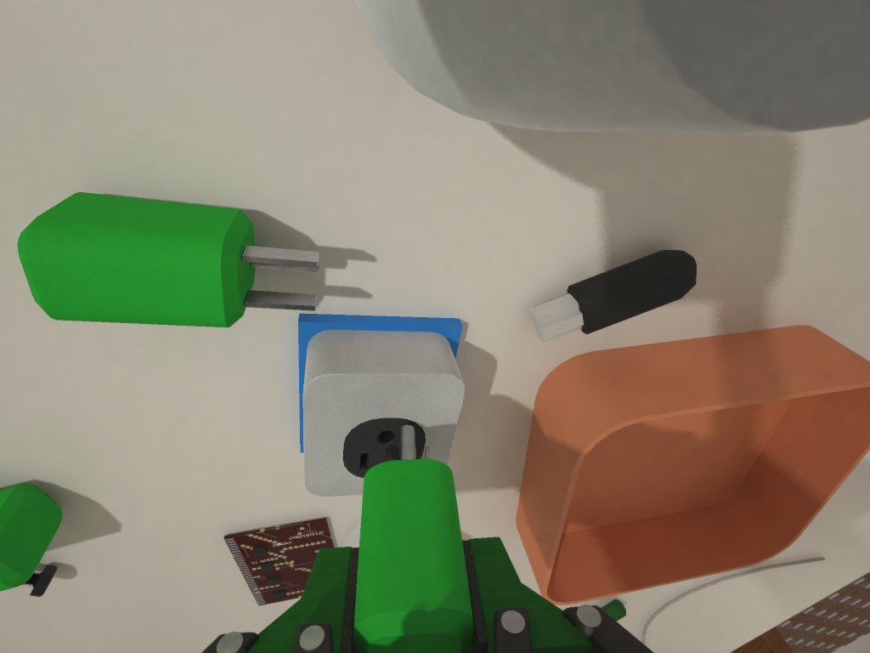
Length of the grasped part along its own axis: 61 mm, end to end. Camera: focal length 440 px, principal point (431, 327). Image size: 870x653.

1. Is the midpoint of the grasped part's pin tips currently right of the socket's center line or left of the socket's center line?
right
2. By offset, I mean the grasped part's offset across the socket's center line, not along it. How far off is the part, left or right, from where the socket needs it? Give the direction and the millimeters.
7.7 mm right
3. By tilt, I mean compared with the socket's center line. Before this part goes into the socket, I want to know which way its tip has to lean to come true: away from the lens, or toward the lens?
Toward the lens
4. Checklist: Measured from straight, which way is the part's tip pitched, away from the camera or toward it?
The tip is pitched 2° away from the camera.
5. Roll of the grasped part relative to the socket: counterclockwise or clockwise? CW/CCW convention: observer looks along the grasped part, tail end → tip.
counterclockwise
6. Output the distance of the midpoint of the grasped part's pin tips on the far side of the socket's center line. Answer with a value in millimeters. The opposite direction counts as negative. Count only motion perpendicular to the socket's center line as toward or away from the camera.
-4.5
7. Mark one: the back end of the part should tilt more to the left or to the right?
right
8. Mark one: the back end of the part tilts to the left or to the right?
left
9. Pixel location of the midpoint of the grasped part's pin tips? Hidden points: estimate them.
(407, 442)
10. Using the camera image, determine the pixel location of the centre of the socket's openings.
(384, 450)
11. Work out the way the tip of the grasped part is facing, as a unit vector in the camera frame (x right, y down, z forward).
[-0.07, -0.54, 0.84]
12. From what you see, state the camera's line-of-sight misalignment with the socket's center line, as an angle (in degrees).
49
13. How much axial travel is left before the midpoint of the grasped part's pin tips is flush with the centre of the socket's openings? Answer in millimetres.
2.4 mm
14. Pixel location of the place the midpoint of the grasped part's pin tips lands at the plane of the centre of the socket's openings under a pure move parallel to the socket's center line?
(406, 436)
